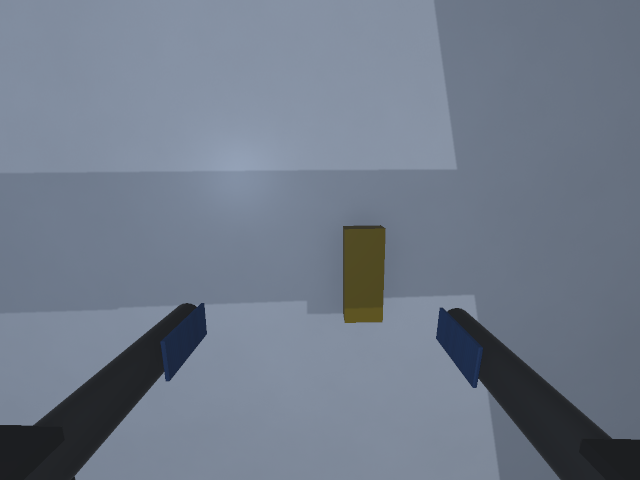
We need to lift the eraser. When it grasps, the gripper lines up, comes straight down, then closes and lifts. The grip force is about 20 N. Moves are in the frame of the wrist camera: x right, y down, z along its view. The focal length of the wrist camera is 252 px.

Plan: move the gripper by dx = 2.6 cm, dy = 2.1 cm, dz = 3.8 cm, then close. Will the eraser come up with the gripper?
No.
